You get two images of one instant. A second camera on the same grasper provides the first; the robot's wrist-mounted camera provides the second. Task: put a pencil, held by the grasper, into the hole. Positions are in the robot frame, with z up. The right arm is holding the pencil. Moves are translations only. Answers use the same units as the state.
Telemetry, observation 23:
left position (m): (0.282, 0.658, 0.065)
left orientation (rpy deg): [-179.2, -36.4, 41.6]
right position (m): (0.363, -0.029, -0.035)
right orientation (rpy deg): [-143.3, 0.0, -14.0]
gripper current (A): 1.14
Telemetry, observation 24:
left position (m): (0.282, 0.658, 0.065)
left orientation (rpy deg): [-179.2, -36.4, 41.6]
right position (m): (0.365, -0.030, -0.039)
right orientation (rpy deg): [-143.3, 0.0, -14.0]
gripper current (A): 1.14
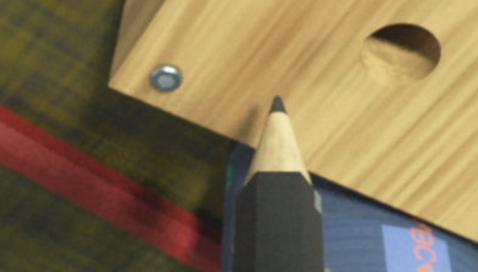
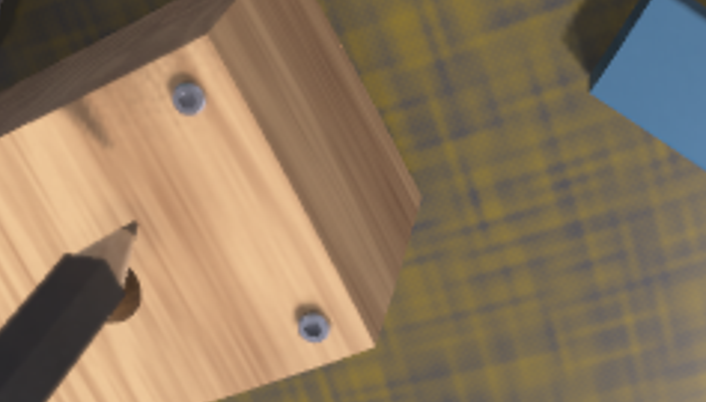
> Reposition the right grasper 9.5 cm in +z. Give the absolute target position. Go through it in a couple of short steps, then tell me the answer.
Now at (0.365, -0.030, -0.039)
Move by (0.000, 0.000, 0.095)
x: 0.365 + 0.000 = 0.365
y: -0.030 + 0.000 = -0.030
z: -0.039 + 0.095 = 0.056
=> (0.365, -0.030, 0.056)
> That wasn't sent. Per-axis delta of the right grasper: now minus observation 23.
(0.002, -0.001, -0.004)
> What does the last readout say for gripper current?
1.14 A
